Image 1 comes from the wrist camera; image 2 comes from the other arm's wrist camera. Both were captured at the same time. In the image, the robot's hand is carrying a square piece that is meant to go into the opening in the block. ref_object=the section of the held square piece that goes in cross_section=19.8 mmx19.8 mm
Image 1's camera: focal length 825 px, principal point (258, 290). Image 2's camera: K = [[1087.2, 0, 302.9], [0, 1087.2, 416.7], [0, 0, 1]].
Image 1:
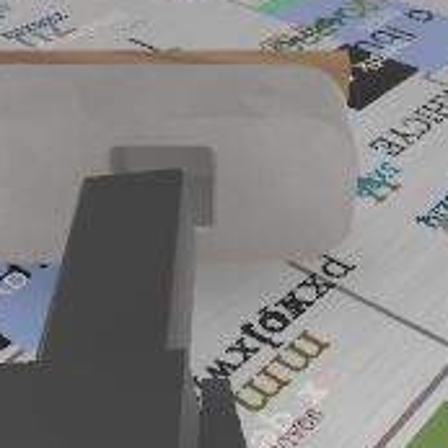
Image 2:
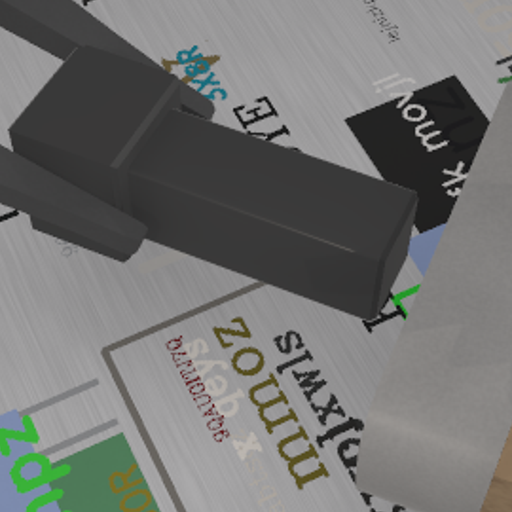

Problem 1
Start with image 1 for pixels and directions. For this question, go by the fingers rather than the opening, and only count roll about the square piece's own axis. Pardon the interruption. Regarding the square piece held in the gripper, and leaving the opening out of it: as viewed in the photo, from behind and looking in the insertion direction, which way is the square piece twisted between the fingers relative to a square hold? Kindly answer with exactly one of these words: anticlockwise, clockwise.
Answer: anticlockwise
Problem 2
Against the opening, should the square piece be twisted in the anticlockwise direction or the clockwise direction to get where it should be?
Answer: clockwise
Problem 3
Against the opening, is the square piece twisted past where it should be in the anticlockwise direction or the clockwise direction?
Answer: anticlockwise
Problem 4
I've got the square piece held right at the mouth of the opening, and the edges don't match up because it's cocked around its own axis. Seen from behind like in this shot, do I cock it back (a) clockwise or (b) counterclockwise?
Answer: a
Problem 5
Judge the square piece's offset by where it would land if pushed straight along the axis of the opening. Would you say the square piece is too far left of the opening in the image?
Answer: Yes
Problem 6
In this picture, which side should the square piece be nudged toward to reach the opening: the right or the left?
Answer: It should be nudged toward the right.
